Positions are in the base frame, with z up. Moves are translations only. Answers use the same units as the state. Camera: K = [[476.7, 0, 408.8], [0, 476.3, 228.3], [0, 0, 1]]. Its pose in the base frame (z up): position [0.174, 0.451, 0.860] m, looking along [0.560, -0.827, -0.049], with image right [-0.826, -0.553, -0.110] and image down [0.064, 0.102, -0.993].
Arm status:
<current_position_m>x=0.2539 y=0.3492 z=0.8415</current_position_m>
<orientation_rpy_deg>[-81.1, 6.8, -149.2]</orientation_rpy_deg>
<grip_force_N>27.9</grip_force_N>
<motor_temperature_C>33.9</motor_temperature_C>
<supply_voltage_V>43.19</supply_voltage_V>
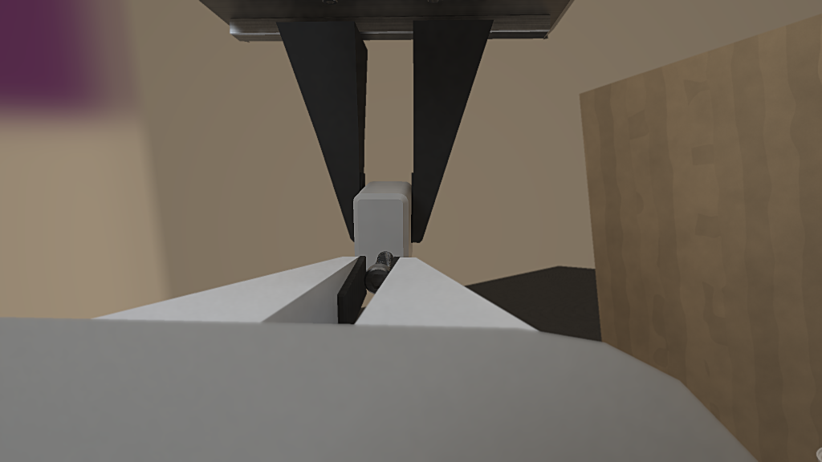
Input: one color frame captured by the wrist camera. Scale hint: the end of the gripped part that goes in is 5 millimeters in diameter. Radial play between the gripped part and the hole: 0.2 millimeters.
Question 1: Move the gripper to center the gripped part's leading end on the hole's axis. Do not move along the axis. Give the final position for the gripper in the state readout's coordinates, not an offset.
x=0.2555 y=0.3495 z=0.8384
